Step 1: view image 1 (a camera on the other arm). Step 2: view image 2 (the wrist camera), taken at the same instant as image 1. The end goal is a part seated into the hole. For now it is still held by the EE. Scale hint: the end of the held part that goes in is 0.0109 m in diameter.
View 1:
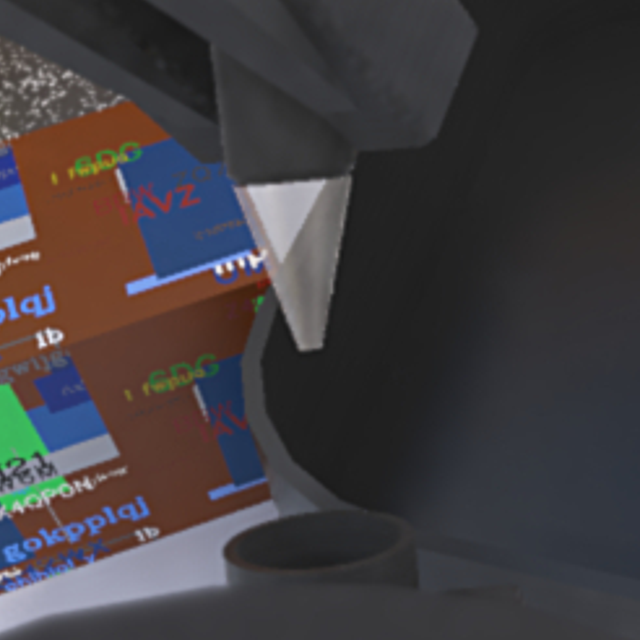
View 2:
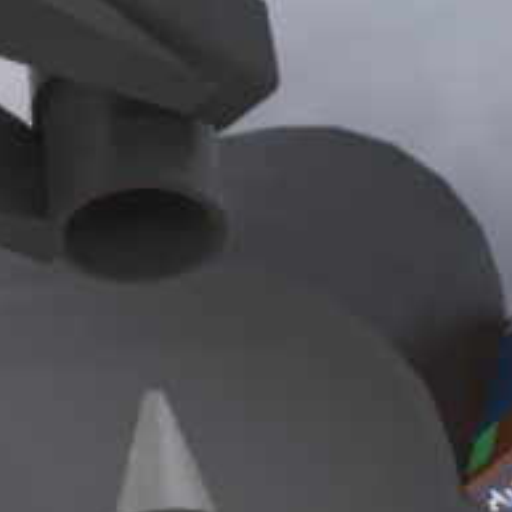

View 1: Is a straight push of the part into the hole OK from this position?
Yes. It's lined up and straight, so guide it straight in.
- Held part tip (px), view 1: (310, 347)
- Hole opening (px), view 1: (318, 539)
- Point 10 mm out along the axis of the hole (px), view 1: (308, 443)
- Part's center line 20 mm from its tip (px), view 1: (286, 126)
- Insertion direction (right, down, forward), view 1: [0.09, 0.93, 0.35]
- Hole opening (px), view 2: (139, 235)
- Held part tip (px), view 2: (154, 395)
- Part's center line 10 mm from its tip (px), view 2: (162, 481)
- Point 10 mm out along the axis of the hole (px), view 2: (147, 313)
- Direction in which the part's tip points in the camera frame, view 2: [-0.11, -0.93, 0.34]
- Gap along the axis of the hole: 19.2 mm
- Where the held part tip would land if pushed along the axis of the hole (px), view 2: (140, 244)
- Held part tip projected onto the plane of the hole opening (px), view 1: (330, 535)
